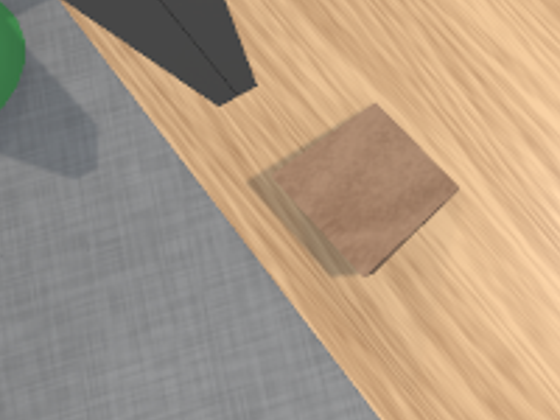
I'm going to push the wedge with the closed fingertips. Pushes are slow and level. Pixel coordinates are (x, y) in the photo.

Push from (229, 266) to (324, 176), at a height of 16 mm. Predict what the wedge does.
It slides, and turns clockwise by about 35° (seen from above).
